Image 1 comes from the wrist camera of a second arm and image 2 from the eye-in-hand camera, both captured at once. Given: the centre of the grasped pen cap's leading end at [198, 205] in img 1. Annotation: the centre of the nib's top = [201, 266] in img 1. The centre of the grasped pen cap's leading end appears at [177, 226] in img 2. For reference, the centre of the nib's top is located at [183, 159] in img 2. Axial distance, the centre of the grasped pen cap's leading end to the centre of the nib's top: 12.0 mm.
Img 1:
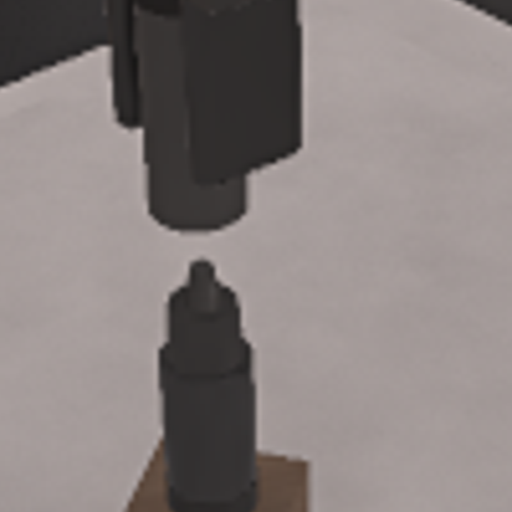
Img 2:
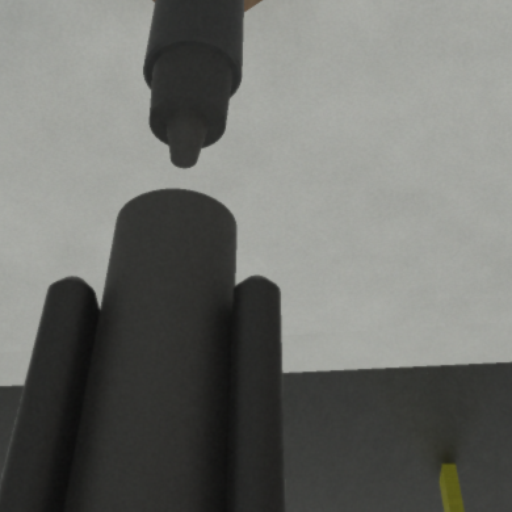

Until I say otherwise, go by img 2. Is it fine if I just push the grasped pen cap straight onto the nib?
Yes. It's lined up and straight, so slide it straight on.
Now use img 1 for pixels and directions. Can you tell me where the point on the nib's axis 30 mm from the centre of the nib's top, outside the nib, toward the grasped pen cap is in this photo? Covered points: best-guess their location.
[193, 110]
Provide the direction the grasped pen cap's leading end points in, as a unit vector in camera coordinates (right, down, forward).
[0.03, 0.71, 0.71]
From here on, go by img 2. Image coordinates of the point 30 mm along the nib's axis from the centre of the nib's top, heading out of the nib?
[163, 352]
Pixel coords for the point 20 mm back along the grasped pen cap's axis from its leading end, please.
[162, 368]
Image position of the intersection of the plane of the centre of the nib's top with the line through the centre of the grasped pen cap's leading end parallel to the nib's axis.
[183, 159]
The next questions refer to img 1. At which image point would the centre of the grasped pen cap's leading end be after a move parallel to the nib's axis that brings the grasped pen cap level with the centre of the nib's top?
[201, 266]
